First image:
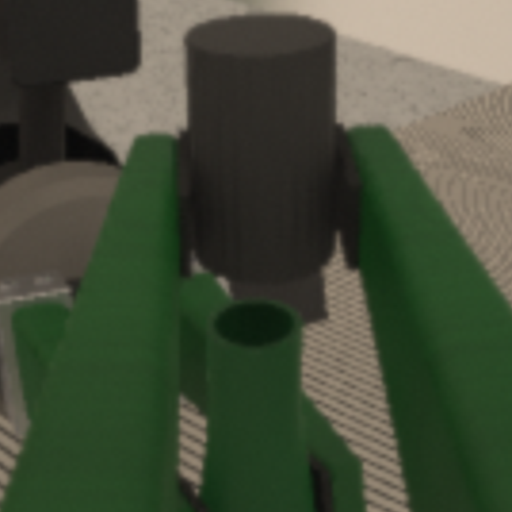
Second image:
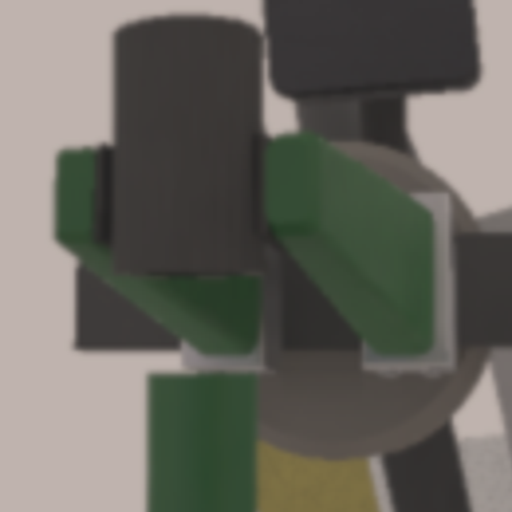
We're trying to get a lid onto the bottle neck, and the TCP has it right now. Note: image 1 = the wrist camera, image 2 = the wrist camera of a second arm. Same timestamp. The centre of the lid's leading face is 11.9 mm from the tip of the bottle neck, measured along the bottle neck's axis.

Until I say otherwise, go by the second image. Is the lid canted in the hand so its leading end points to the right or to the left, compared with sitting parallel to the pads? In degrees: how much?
0°
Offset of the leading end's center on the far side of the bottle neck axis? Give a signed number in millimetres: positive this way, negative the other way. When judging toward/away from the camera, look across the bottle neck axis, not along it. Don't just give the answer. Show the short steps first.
The second image: leading end at (190, 274), bottle neck at (202, 371)
The first image: leading end at (265, 249), bottle neck at (254, 323)
Let g be the gap along the axis, d the offset away from the second image's camera, and s the offset to the right in the second image
s ≈ -1.4 mm
In the second image it looks 11.9 mm out along the axis: 1.0 g + 0.01 d = 11.9
In the first image it looks 9.8 mm out along the axis: 0.83 g - 0.53 d - 0.19 s = 9.8
Solving: g = 11.9 mm, d = 0.6 mm
Answer: 0.6
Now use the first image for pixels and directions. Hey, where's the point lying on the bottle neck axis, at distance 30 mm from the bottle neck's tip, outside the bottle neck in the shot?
(251, 126)
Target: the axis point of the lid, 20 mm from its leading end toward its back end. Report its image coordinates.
(262, 110)
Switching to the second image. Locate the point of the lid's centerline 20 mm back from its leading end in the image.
(188, 113)
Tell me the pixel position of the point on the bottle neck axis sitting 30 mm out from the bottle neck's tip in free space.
(200, 128)
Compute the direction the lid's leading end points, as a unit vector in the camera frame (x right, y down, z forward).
[0.01, 1.00, 0.00]
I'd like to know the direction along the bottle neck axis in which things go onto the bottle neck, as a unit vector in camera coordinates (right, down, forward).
[0.00, 1.00, -0.04]
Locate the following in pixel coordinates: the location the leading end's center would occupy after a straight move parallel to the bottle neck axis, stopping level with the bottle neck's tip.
(190, 371)
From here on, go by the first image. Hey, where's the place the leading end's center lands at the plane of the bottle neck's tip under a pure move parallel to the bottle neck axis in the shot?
(265, 323)
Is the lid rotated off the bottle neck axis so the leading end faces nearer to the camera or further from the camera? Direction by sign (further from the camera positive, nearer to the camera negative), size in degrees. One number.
-2
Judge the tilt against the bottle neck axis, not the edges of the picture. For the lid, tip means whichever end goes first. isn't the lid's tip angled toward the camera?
yes
